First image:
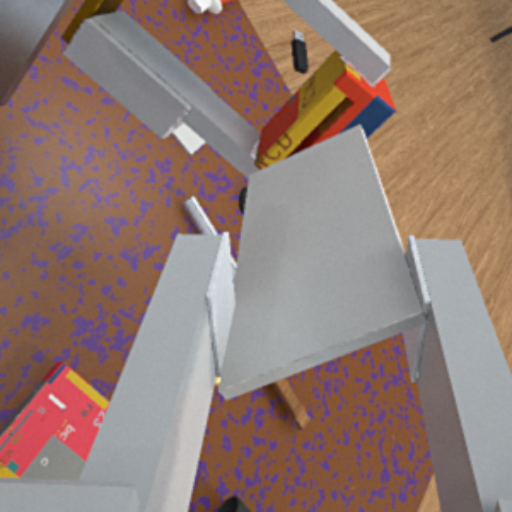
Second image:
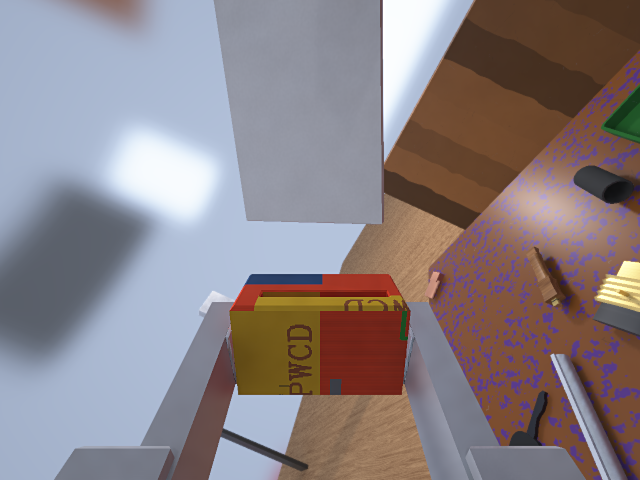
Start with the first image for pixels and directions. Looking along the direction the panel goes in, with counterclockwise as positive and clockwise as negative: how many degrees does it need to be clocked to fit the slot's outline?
23°

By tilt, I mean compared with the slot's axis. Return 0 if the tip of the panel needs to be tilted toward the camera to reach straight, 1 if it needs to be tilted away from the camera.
0

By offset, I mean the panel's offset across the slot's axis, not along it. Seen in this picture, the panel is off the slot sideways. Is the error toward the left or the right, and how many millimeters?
Toward the left, 2.5 mm

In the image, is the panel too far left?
Yes

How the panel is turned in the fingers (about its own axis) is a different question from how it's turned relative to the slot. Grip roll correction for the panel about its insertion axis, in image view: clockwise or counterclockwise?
clockwise

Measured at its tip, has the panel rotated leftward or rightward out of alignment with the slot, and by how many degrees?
Leftward, 3°

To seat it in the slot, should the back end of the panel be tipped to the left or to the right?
left

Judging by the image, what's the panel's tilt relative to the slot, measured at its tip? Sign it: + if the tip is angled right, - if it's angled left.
-3°

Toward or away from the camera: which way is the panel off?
Toward the camera

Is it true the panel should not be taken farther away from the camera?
No

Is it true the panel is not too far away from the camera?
Yes
